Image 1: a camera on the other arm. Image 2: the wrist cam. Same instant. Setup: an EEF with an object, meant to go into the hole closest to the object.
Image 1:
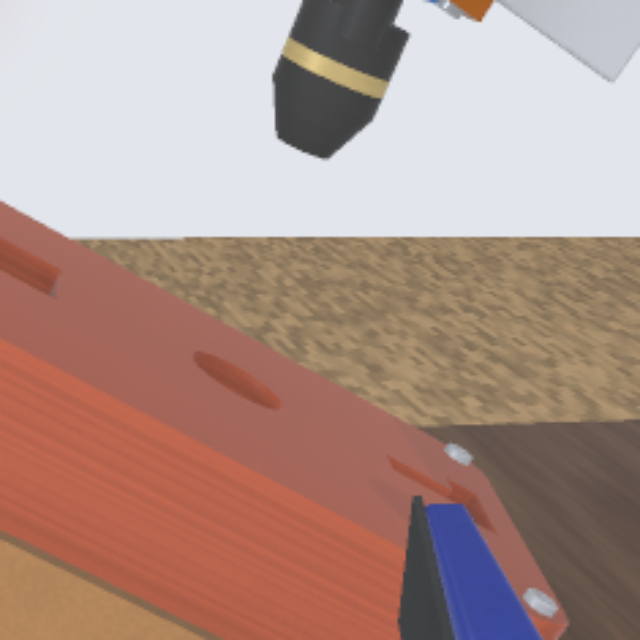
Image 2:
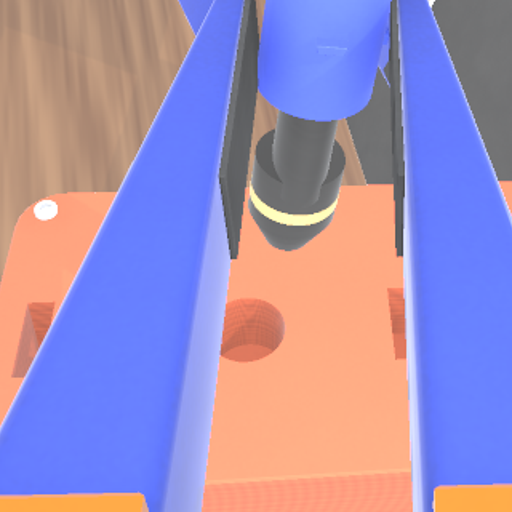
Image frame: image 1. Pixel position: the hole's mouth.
(238, 380)
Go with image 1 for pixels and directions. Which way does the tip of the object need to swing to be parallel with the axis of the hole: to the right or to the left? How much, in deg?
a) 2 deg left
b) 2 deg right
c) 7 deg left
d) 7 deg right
c
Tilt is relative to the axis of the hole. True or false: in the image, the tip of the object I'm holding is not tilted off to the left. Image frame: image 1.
True
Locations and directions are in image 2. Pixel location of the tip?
(286, 234)
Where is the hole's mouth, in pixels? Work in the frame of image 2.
(246, 329)
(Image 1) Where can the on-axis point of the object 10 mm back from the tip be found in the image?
(334, 70)
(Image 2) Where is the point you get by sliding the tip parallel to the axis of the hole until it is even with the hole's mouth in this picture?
(286, 343)
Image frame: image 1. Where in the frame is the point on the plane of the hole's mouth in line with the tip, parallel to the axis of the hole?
(189, 347)
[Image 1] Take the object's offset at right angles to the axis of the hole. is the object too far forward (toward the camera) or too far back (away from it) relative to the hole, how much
too far back, 2.2 mm
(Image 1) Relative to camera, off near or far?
Far
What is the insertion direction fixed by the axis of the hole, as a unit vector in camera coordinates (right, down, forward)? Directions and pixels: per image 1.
[-0.49, 0.79, 0.37]
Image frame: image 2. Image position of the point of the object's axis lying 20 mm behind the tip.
(303, 142)
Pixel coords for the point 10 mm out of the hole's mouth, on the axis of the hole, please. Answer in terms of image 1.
(276, 315)
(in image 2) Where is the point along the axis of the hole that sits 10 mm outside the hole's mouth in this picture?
(244, 294)
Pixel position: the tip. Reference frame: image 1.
(302, 147)
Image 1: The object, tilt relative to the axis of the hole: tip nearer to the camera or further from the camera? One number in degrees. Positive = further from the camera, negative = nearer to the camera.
3
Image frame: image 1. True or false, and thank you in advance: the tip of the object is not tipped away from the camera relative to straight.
False
